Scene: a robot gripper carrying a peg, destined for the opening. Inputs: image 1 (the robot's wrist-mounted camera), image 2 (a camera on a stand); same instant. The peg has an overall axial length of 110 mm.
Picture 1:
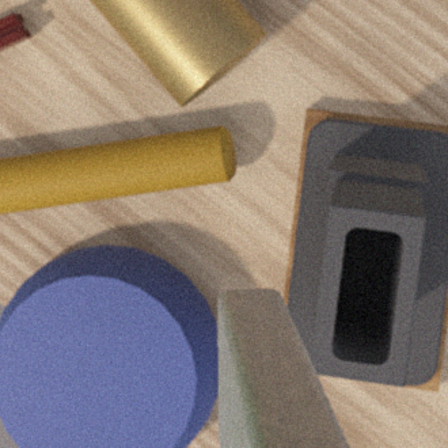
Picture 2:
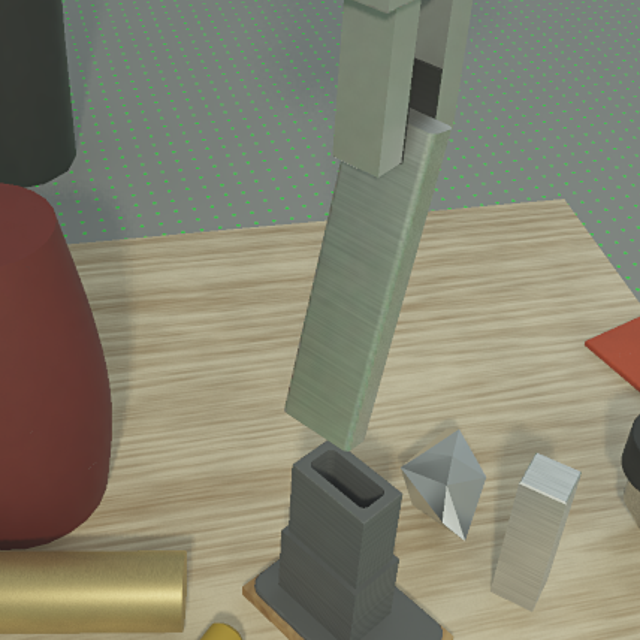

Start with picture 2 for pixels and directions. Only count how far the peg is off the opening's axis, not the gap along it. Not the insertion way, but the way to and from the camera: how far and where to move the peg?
17 mm farther from the camera
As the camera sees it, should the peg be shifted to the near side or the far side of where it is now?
the far side
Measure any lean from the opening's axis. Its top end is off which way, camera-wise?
Away from the camera.
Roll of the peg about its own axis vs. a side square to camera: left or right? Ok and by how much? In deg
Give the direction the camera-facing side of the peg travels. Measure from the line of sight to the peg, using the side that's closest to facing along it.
29 degrees left
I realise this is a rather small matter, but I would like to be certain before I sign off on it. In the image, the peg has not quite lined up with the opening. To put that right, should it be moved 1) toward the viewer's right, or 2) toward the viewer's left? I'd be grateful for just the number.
1
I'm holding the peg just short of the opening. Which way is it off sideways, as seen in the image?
Left.
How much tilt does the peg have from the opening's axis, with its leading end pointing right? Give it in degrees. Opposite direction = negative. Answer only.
-7
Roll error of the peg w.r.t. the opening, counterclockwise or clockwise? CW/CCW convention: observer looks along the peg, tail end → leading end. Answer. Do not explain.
counterclockwise
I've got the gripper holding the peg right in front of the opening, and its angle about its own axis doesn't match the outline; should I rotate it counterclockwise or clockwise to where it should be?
Rotate it 7° clockwise.
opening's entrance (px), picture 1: (367, 296)
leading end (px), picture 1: (250, 367)
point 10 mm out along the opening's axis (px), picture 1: (366, 308)
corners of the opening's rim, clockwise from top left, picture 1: (346, 225), (405, 233), (388, 367), (330, 358)
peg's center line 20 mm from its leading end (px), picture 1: (262, 410)
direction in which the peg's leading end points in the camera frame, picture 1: [-0.12, -0.06, 0.99]
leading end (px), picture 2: (323, 424)
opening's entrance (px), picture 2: (347, 478)
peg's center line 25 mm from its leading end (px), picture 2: (339, 362)
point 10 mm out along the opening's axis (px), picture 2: (349, 459)
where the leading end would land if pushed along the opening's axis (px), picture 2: (316, 512)
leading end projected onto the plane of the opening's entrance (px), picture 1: (275, 301)
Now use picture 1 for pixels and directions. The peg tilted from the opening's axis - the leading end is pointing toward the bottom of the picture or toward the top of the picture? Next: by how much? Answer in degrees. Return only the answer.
1 degree up
